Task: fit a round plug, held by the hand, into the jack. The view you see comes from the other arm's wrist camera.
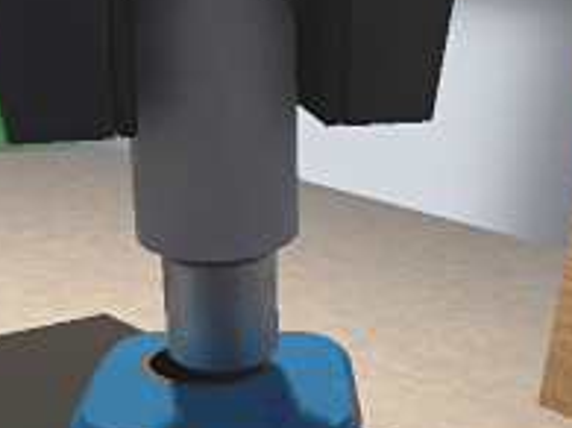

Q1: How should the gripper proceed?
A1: Swing the round plug's rear end 7° away from the camera, pivoting on its tip. Shift the round plug 1.8 mm left and 0.8 mm away from the camera. Then slide it straight in.
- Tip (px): (223, 358)
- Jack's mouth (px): (206, 361)
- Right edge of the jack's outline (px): (262, 359)
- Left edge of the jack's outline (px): (149, 362)
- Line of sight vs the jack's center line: 68°
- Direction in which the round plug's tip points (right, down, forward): [0.02, 0.95, 0.31]
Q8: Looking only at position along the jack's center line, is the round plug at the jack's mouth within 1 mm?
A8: Yes
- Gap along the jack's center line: 0.6 mm
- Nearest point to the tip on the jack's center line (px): (206, 355)
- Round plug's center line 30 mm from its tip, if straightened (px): (220, 63)
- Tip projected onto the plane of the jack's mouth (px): (223, 363)
